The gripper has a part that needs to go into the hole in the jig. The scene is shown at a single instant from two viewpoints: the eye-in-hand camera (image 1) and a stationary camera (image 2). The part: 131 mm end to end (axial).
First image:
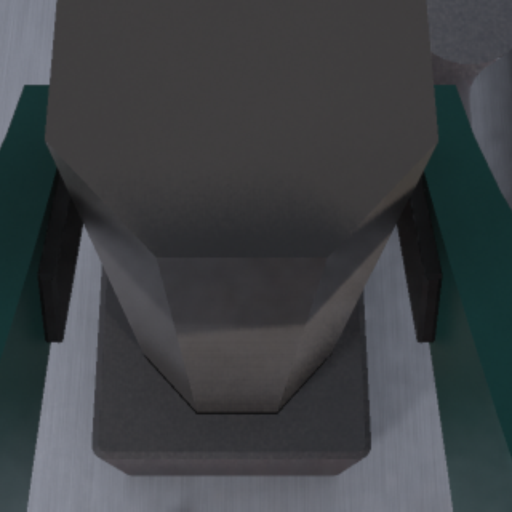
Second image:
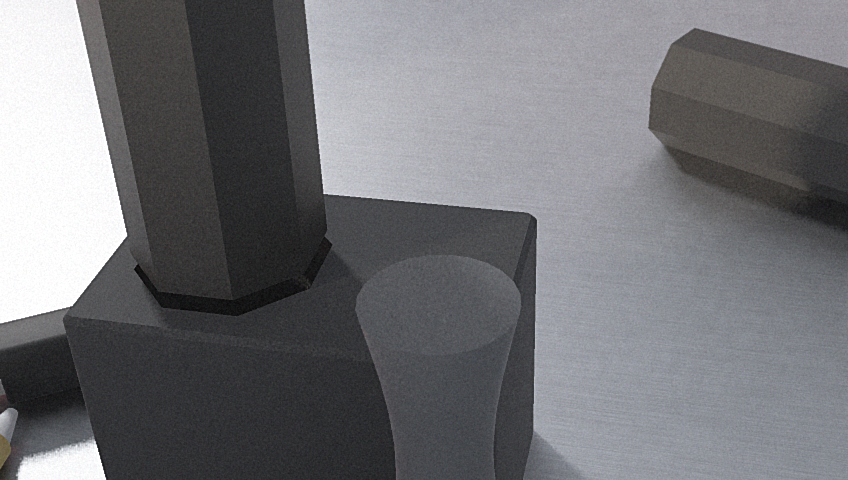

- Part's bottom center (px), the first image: (237, 312)
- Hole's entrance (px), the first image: (237, 313)
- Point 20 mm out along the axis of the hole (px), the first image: (237, 294)
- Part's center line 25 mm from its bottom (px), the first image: (237, 286)
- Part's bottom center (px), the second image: (230, 242)
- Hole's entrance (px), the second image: (234, 256)
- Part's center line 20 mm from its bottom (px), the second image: (216, 157)
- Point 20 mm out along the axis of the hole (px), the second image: (220, 173)
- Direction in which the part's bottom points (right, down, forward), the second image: [0.04, 0.82, 0.57]
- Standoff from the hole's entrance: 3.6 mm
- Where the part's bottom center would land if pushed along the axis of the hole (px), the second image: (232, 256)
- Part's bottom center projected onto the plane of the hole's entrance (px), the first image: (237, 315)

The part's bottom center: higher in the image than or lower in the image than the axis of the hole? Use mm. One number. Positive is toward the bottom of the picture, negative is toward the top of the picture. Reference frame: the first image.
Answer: +0.4
